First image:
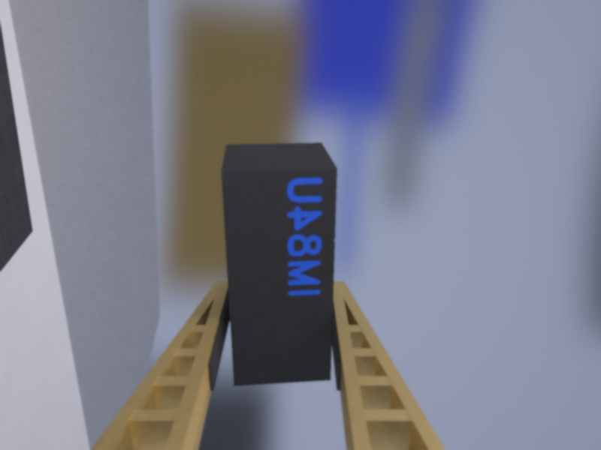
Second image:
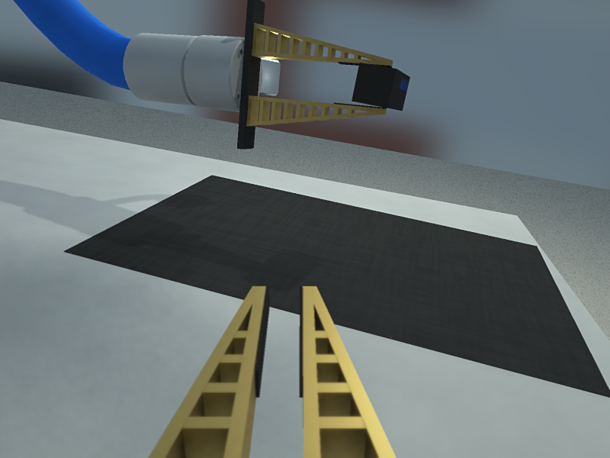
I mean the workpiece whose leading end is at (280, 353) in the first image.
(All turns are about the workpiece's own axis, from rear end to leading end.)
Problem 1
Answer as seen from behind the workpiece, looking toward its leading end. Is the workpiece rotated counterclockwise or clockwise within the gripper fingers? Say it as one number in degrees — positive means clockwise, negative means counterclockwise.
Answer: -5.1
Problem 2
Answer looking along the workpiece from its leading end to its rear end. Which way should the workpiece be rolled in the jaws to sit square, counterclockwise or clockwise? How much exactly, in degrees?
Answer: 5.1 degrees counterclockwise
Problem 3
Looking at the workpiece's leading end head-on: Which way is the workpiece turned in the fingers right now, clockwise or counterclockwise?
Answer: clockwise
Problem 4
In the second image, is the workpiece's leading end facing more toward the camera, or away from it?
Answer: toward
